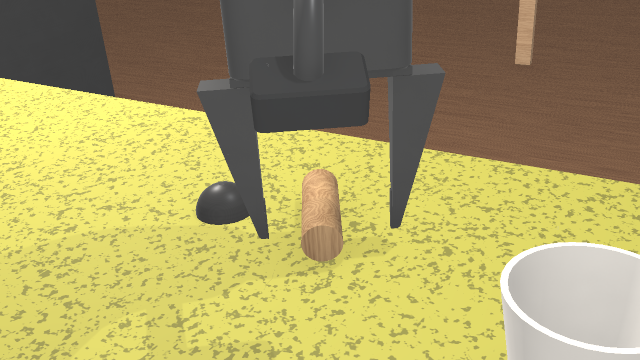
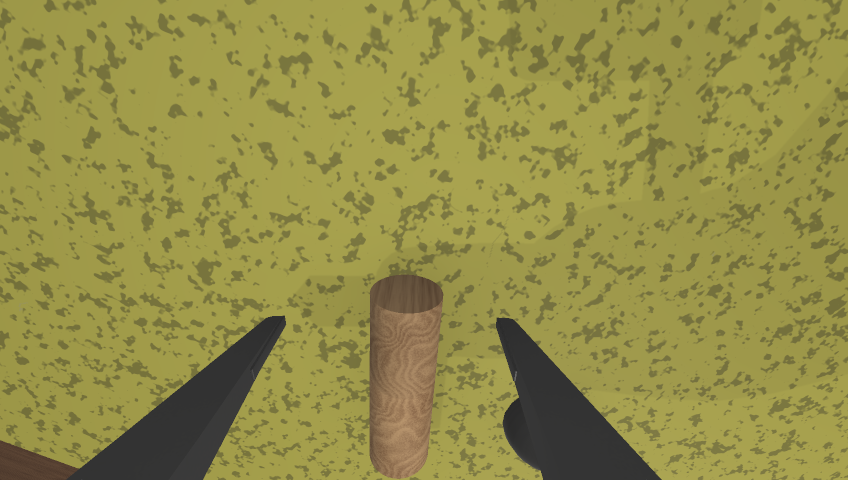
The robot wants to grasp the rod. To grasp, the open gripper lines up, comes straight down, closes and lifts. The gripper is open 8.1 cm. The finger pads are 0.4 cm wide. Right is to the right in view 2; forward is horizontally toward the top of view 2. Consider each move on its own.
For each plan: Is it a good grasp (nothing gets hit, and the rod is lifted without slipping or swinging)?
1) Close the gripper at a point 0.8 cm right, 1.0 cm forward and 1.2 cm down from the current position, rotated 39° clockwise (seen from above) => No
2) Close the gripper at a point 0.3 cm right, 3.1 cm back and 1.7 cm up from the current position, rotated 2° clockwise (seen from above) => No
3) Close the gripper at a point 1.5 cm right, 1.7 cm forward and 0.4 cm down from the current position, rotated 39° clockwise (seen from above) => No
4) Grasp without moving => Yes
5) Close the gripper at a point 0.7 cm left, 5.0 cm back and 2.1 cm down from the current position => No
